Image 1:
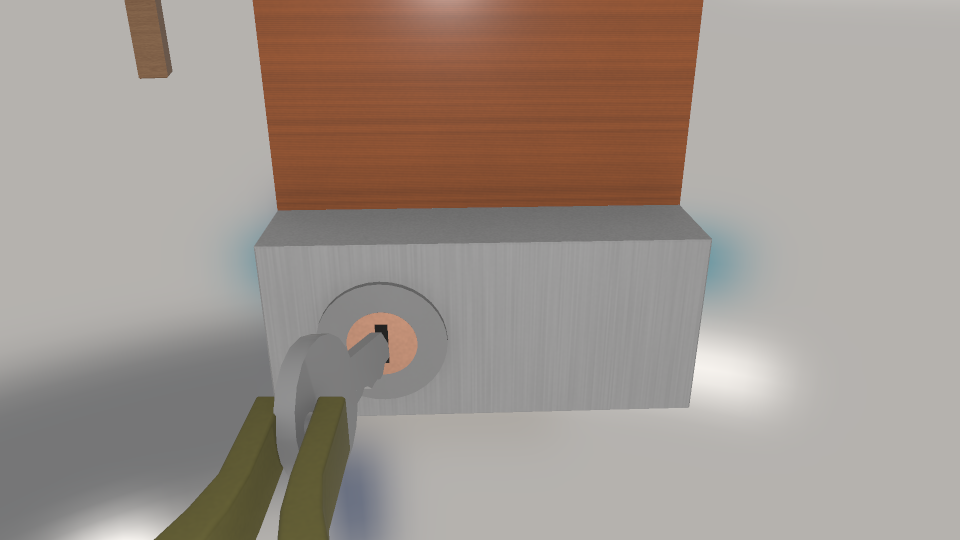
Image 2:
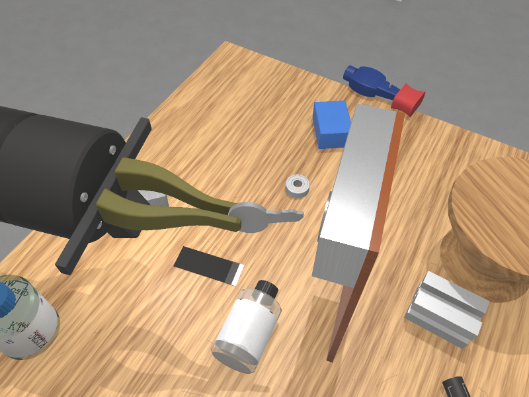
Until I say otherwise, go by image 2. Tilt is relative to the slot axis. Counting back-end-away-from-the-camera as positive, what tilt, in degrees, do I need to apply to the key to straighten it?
-3 degrees
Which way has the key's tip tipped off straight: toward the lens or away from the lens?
Toward the lens, by 3°.
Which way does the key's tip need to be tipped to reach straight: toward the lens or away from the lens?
Away from the lens, by 3°.
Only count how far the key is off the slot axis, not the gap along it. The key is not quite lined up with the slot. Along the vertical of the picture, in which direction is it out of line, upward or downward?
Downward
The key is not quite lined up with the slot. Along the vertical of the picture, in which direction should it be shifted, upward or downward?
Upward
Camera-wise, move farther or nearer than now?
Nearer
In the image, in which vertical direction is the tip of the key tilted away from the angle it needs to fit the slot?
Up
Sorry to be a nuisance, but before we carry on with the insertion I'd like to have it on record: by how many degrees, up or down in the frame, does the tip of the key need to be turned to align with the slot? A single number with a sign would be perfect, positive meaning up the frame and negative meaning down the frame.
-18°
